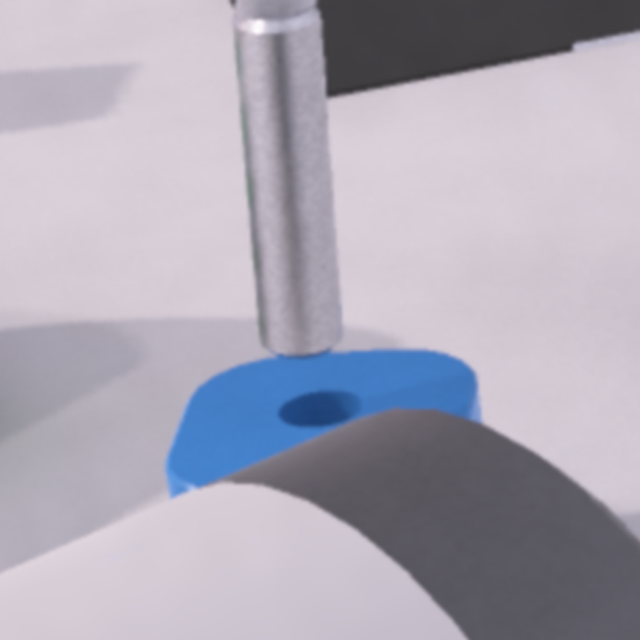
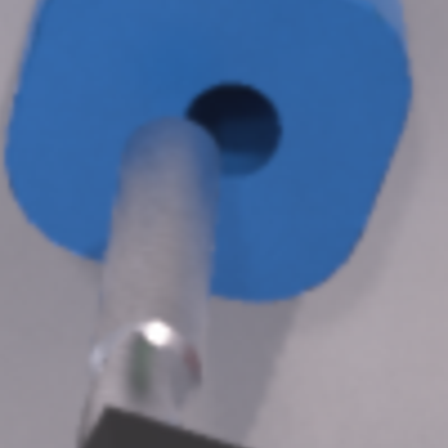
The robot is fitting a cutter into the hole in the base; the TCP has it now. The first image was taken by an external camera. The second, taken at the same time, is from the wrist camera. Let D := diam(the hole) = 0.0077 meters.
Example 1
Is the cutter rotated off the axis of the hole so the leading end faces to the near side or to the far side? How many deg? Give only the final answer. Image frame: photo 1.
1.2° to the far side
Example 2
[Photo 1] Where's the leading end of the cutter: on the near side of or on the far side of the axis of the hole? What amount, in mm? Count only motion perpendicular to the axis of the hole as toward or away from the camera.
4.5 mm to the near side
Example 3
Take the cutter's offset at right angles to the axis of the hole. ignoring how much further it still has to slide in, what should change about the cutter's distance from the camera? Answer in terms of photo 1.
make it farther
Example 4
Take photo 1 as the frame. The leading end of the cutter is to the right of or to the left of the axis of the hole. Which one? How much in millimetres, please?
0.8 mm left
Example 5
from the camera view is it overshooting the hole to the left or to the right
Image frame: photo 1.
to the left
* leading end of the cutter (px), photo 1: [302, 344]
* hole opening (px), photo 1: [320, 408]
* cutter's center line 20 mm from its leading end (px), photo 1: [285, 129]
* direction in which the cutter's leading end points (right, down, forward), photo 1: [0.07, 0.85, 0.53]
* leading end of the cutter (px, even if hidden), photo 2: [171, 159]
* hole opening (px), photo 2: [231, 130]
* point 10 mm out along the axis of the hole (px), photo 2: [230, 186]
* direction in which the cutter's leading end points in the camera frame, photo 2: [0.07, -0.65, 0.76]
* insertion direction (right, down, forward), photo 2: [0.04, -0.61, 0.79]
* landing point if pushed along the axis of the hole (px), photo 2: [174, 113]
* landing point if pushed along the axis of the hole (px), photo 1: [314, 430]
